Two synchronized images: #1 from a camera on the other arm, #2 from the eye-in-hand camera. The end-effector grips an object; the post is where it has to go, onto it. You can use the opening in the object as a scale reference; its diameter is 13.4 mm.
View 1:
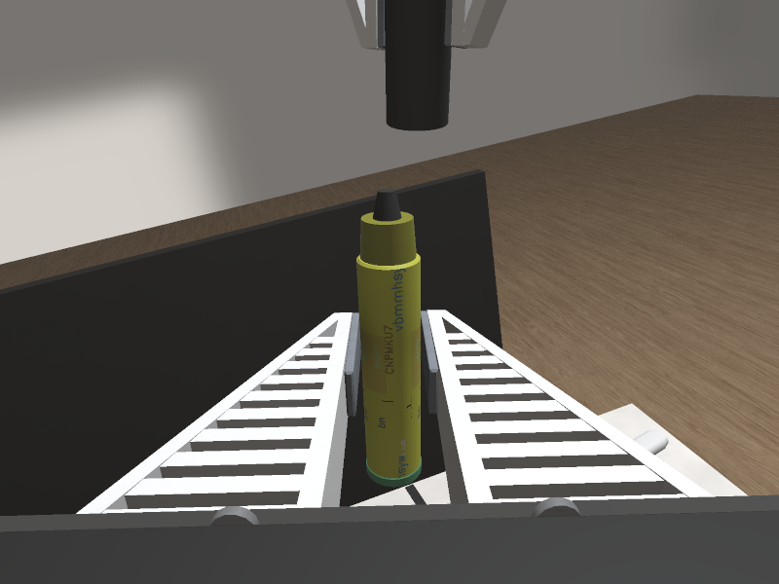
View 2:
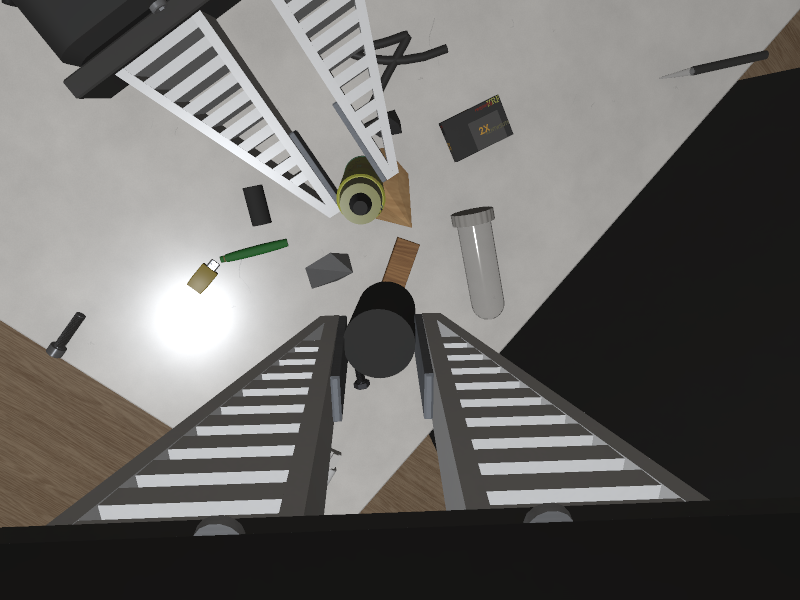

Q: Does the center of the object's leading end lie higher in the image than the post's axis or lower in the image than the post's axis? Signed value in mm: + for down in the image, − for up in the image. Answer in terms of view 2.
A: 25.5

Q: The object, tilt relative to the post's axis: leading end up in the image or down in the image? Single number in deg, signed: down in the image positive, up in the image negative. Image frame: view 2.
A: 6.4

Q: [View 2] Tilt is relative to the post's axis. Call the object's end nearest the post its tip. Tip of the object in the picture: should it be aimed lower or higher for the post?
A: higher

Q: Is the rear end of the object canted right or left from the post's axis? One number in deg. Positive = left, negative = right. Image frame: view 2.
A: 4.8

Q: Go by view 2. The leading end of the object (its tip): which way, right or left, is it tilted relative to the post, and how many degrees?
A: Right, 4.8°
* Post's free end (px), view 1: (386, 190)
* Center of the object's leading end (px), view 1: (417, 123)
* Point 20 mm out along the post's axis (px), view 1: (383, 92)
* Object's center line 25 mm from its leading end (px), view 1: (418, 11)
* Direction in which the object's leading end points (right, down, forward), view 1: [0.01, 0.86, 0.52]
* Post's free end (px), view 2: (360, 207)
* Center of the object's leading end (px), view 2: (386, 309)
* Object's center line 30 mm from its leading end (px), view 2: (379, 343)
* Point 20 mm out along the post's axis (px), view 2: (359, 222)
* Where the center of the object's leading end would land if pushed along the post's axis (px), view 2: (385, 295)
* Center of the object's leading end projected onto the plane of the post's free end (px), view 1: (417, 169)
